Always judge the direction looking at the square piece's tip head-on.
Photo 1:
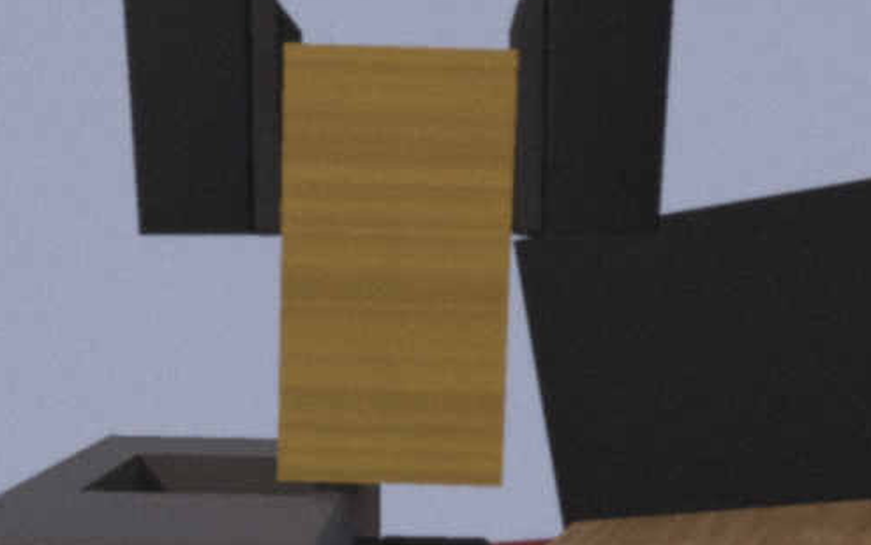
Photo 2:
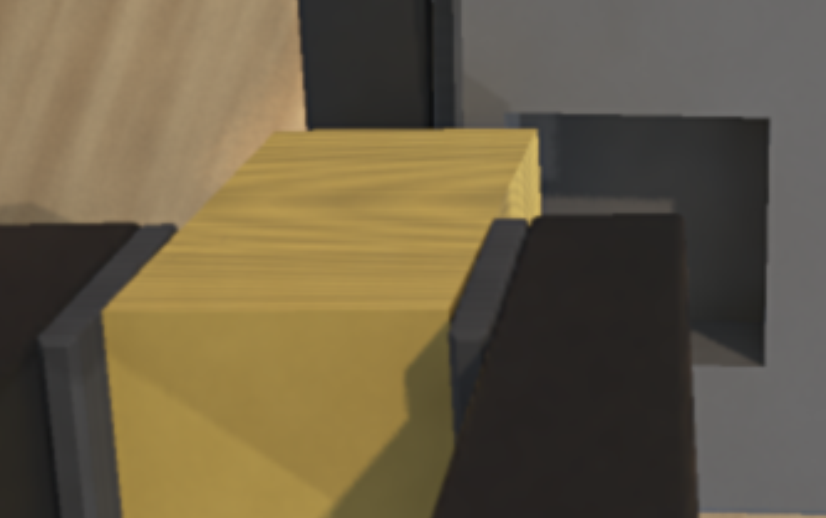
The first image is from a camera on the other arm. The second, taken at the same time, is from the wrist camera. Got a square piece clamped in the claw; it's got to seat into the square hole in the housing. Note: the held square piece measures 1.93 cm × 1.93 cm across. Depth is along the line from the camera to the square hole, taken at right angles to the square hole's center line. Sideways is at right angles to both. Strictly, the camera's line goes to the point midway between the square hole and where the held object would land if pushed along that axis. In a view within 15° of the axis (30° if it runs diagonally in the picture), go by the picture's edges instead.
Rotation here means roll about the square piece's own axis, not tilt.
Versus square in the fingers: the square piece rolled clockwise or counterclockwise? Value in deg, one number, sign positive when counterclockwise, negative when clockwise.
0.0
